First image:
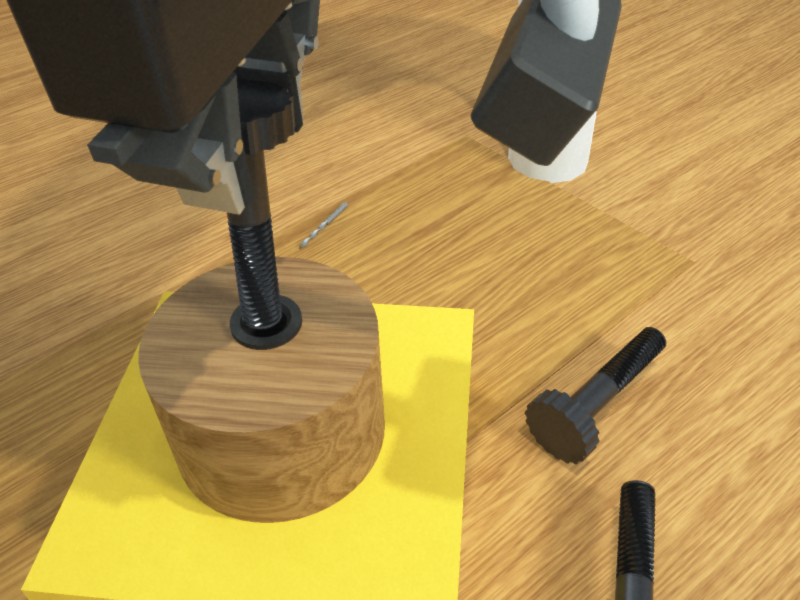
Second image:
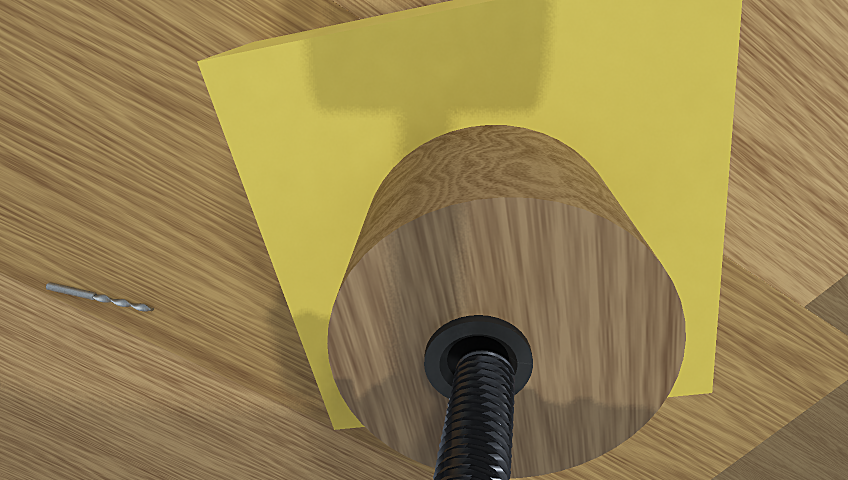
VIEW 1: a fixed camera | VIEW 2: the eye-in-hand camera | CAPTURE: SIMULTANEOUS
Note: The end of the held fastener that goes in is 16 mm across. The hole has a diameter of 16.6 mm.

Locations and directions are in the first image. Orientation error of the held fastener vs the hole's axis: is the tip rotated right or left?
left

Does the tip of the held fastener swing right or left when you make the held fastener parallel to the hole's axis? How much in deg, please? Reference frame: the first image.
right, 4 degrees

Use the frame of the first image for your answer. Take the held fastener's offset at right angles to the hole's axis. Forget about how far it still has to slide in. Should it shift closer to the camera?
No

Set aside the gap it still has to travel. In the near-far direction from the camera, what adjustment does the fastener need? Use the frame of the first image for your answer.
Move it farther from the camera.

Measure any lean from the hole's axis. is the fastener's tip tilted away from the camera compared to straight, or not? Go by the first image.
no

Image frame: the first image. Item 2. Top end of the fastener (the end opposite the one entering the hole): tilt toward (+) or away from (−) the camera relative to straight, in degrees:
-7°
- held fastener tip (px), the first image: x=262, y=317
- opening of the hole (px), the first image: x=265, y=318
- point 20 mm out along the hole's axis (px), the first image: x=257, y=282
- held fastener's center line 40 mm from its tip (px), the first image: x=251, y=232
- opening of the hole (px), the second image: x=478, y=365
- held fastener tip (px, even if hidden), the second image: x=485, y=372
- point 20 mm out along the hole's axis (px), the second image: x=481, y=424
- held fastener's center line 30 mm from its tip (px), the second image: x=473, y=468
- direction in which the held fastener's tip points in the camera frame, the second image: [0.19, -0.46, 0.87]
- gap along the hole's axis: 2.2 mm
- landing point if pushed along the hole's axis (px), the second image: x=484, y=366
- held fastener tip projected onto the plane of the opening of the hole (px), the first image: x=263, y=321

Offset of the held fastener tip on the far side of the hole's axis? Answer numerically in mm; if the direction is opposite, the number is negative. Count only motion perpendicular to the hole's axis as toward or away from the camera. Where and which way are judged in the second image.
0.5
